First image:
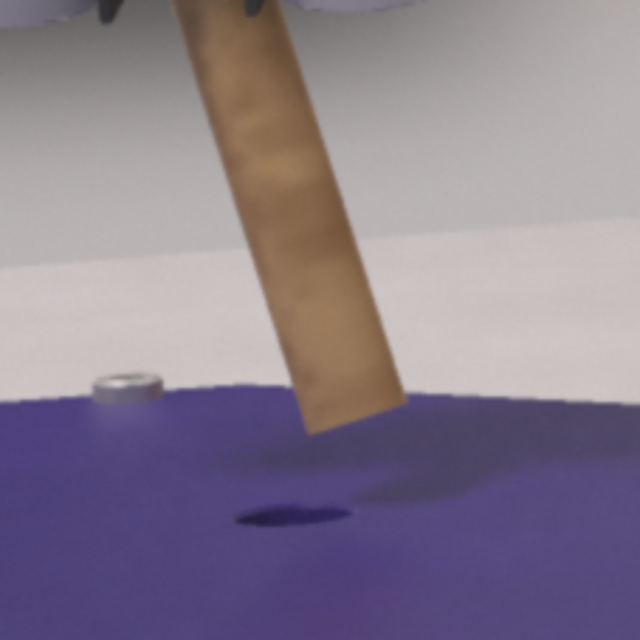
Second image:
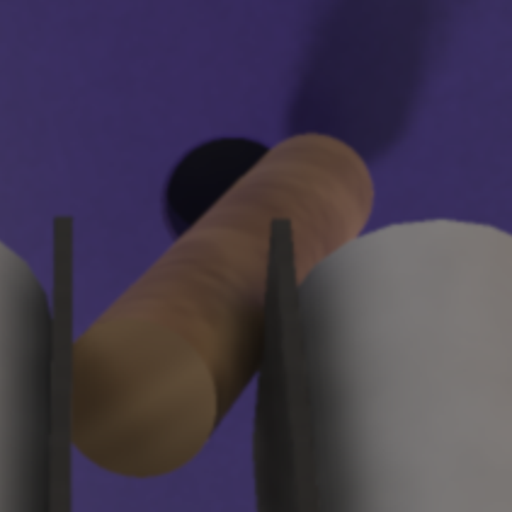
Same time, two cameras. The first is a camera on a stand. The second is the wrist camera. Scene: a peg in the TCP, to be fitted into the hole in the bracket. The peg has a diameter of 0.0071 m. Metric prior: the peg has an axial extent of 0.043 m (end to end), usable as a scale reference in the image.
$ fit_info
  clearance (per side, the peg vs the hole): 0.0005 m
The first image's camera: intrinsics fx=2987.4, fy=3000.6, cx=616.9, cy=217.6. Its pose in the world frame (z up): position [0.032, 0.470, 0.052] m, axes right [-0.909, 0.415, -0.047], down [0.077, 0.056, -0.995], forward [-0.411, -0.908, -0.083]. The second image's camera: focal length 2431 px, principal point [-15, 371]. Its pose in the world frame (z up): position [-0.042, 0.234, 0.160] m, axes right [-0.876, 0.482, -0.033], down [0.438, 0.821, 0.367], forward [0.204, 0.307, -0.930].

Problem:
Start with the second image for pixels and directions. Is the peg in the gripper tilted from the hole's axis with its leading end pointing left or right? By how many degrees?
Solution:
right, 14°
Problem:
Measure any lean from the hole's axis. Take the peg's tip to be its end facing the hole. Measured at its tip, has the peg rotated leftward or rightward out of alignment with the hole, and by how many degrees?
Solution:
Rightward, 14°
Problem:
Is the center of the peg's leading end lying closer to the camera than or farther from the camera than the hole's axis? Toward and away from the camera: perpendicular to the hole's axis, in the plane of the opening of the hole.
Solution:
closer
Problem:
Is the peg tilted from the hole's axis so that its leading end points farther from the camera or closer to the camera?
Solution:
farther
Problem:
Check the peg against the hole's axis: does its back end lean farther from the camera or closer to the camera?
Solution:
closer
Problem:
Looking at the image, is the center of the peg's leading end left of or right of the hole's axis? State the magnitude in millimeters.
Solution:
right, 4.8 mm
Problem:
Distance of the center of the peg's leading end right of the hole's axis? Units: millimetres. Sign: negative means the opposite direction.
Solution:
4.8
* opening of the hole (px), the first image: [294, 514]
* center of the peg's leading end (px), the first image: [358, 418]
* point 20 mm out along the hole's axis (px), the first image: [277, 218]
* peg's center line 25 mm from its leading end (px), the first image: [246, 69]
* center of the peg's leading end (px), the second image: [312, 193]
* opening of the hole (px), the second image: [231, 201]
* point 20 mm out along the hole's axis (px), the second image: [253, 312]
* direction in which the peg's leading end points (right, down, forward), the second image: [0.30, -0.27, 0.91]
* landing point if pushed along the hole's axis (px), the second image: [303, 164]
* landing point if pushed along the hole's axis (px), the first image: [362, 505]
